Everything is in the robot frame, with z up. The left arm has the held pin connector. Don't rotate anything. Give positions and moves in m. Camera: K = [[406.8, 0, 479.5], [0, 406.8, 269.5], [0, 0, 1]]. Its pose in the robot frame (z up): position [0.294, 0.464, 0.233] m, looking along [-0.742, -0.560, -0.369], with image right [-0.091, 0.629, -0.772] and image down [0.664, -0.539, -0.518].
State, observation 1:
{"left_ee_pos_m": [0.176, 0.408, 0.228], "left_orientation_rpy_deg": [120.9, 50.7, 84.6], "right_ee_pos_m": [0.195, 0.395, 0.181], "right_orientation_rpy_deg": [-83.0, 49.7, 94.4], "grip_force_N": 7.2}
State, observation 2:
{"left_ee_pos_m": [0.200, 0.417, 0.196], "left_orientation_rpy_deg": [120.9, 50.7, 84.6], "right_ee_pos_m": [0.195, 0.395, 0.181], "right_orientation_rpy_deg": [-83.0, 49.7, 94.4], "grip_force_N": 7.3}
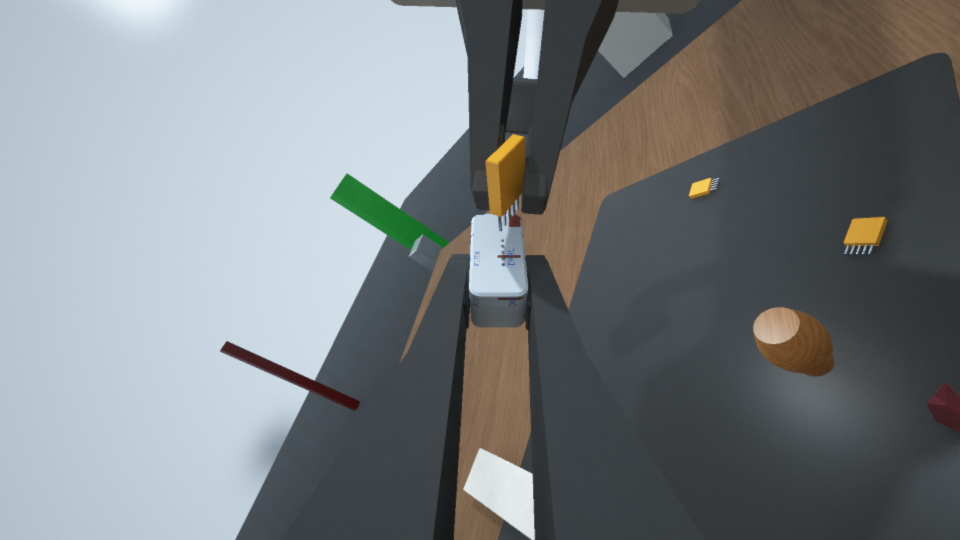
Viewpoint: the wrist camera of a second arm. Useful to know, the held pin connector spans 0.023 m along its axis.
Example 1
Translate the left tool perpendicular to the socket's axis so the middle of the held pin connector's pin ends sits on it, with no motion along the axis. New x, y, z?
[0.202, 0.416, 0.197]
